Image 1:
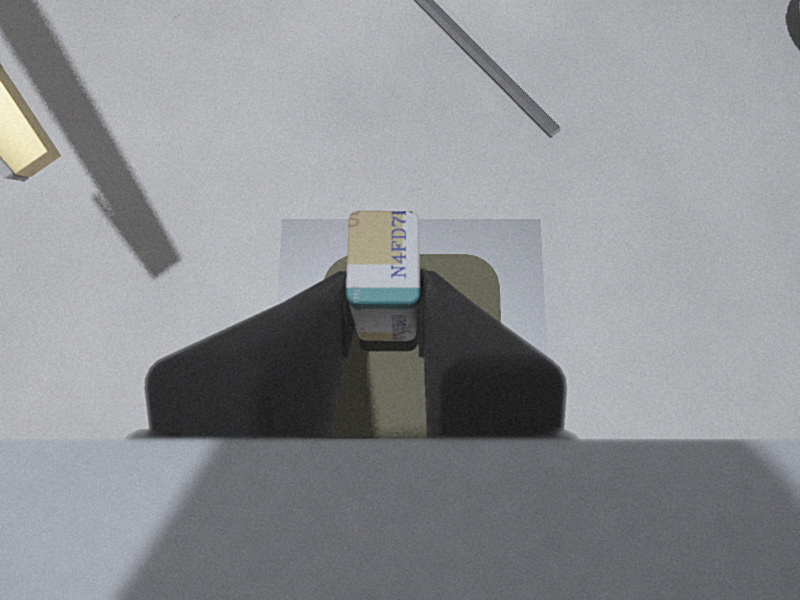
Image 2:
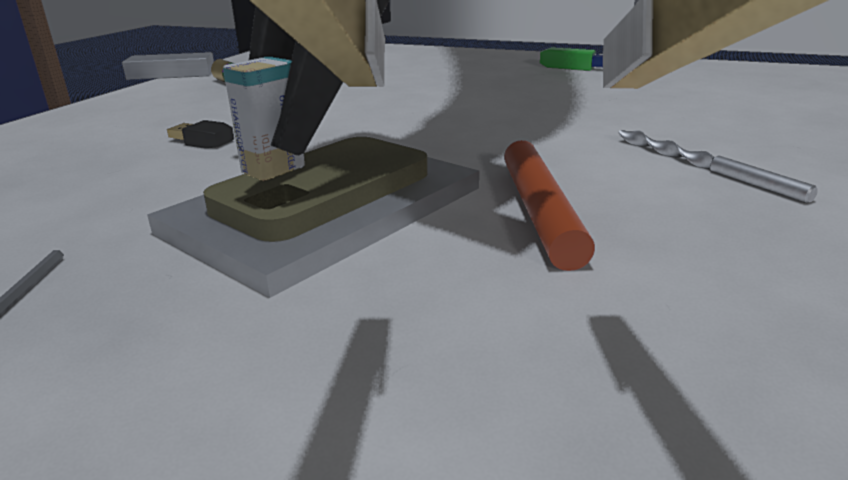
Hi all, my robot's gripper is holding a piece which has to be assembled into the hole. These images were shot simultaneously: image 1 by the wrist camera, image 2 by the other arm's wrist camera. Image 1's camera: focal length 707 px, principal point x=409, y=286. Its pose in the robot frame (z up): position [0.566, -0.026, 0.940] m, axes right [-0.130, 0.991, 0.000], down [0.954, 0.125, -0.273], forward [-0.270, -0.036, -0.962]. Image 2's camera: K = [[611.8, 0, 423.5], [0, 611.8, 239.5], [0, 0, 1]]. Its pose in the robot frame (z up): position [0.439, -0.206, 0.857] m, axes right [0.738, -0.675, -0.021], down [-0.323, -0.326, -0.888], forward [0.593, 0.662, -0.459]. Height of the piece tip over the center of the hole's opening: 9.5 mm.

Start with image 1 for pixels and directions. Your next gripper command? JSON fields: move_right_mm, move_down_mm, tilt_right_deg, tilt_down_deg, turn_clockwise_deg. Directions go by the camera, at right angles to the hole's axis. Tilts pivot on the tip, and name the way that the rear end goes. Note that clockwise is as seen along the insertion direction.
{"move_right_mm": 0.0, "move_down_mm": 0.0, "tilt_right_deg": 0, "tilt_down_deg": 0, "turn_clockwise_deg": 0}
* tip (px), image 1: x=387, y=302
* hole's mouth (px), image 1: x=388, y=312
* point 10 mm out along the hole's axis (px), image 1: x=387, y=302
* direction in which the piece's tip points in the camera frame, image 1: [-0.01, 0.27, 0.96]
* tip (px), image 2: x=273, y=169
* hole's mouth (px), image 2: x=277, y=196
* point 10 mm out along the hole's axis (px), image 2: x=273, y=167
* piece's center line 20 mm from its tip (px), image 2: x=264, y=107
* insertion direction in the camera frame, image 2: [0.02, 0.89, 0.46]
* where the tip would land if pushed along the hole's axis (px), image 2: x=277, y=196
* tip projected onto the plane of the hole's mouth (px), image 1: x=388, y=312

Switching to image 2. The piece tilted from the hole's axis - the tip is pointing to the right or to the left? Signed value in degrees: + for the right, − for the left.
0
